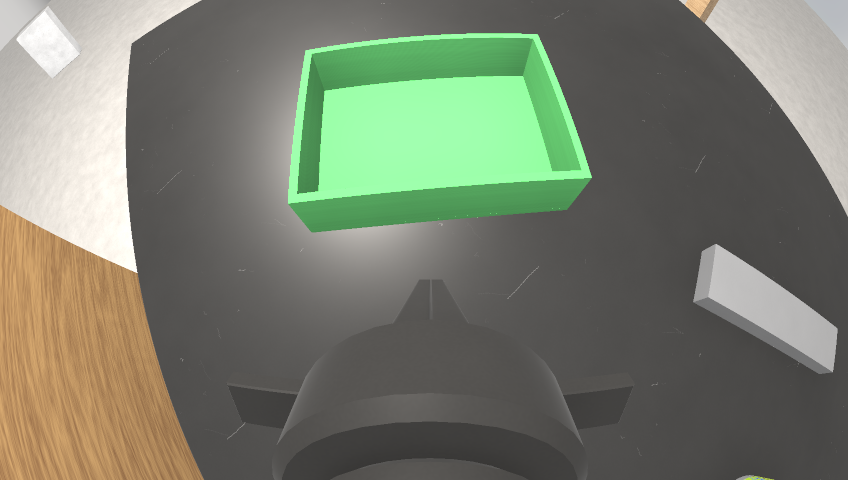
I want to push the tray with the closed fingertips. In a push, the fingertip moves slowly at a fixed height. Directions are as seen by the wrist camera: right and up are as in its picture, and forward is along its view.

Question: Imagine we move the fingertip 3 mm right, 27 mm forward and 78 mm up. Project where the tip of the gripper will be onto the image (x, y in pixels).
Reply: [435, 132]

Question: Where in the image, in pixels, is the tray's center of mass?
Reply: [432, 127]

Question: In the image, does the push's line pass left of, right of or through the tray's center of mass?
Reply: Through it

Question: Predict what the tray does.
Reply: It slides along with almost no turn.

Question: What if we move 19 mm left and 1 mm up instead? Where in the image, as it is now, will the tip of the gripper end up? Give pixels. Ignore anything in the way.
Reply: [385, 290]

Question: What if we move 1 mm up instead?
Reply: [430, 291]

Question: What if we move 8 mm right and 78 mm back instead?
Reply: [473, 343]
